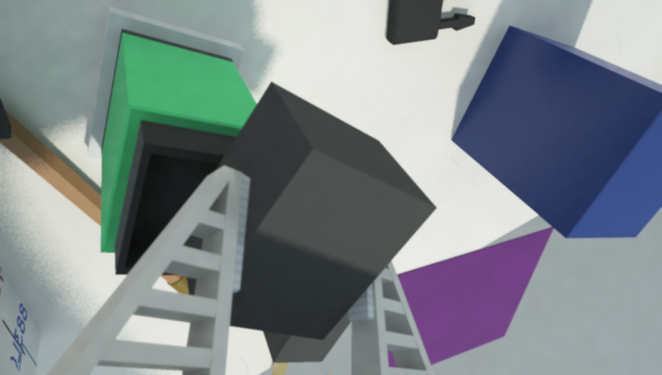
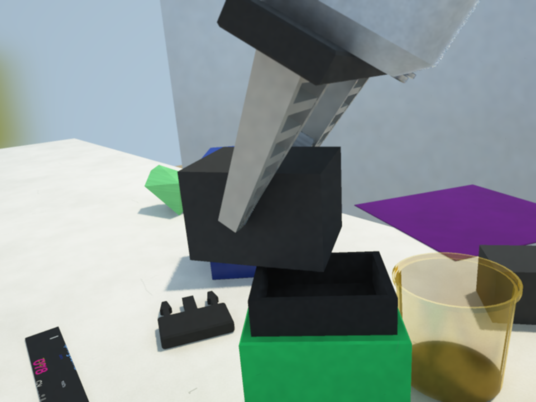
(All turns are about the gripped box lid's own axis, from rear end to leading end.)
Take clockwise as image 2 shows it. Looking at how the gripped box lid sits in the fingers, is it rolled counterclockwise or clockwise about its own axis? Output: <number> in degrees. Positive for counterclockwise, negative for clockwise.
+3
